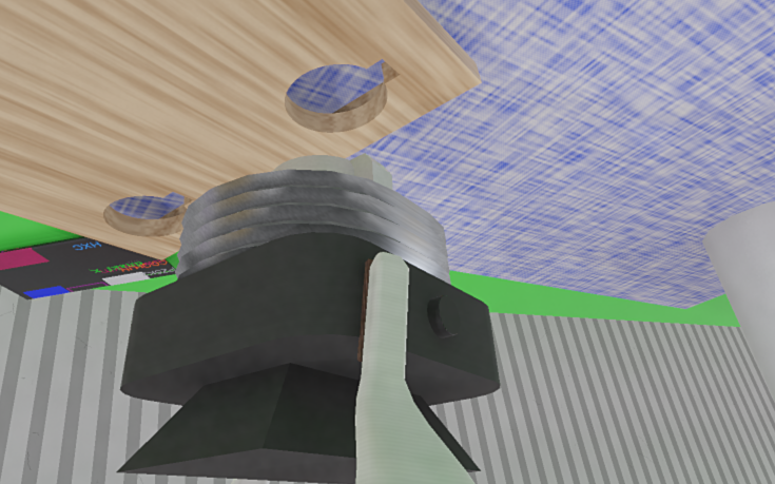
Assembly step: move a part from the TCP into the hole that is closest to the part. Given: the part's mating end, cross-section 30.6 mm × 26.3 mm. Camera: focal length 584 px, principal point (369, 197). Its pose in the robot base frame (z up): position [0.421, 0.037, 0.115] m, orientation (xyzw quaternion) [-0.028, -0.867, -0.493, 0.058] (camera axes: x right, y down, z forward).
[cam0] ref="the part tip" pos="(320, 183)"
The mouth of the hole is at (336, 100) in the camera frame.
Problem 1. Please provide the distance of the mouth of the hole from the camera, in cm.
15.6 cm
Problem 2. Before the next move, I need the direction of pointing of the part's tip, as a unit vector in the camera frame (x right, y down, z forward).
[-0.04, -0.86, 0.50]
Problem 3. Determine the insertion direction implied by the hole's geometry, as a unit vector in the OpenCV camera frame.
[-0.13, -0.85, 0.51]
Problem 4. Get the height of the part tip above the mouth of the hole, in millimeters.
30 mm
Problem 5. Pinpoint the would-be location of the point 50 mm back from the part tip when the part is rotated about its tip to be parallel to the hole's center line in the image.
(343, 413)
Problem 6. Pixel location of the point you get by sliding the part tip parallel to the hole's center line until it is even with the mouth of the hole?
(309, 84)
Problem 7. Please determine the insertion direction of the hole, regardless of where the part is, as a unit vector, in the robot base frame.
[0.00, 0.00, -1.00]
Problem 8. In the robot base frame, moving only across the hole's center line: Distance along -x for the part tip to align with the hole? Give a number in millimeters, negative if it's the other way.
6
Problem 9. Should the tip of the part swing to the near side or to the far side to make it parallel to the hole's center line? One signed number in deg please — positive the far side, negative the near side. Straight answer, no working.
0
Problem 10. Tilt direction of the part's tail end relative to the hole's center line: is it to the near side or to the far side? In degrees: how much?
0°
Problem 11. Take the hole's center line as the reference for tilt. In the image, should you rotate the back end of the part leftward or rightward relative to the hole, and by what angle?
Rightward, 5°
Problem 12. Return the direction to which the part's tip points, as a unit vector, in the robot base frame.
[-0.09, -0.01, -1.00]
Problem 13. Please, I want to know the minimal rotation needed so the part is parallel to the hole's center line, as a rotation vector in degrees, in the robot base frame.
[1, -5, 0]
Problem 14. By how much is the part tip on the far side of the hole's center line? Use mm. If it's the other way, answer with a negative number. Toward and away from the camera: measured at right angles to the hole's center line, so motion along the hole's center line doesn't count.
-7
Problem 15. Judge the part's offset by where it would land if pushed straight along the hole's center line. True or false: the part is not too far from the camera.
True
